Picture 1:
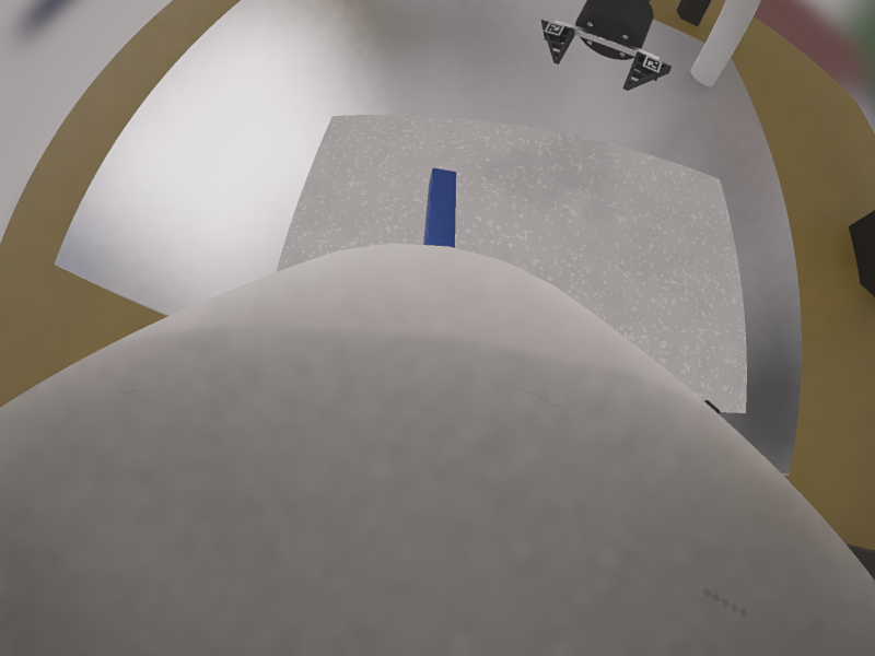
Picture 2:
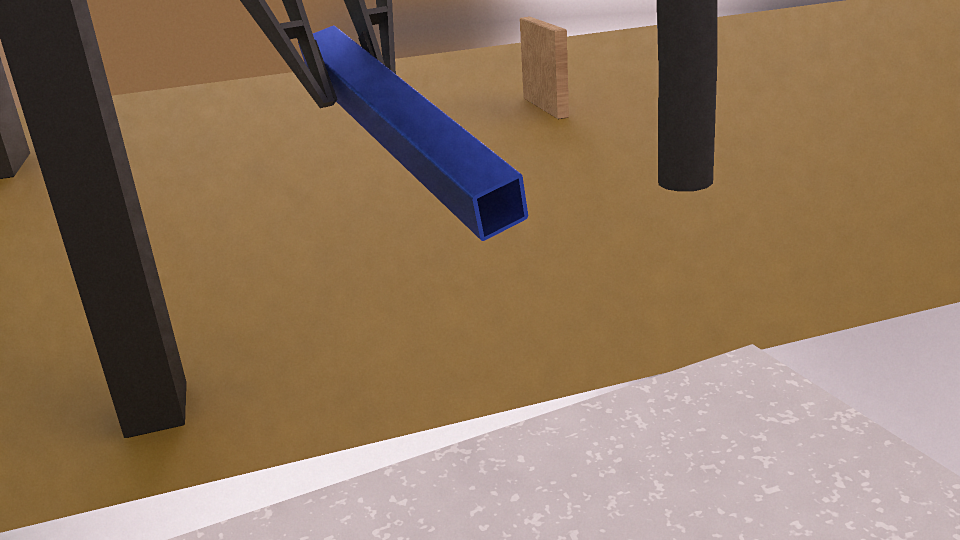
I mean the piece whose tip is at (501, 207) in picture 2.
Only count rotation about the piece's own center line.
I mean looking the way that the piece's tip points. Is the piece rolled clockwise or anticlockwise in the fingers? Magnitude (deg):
clockwise, 13°
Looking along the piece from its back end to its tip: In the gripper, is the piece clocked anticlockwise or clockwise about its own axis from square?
clockwise
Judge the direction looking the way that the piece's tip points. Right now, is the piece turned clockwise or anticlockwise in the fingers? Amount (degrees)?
clockwise, 13°
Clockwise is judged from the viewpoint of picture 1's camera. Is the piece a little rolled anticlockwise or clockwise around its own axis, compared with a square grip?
clockwise
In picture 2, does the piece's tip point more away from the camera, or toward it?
toward
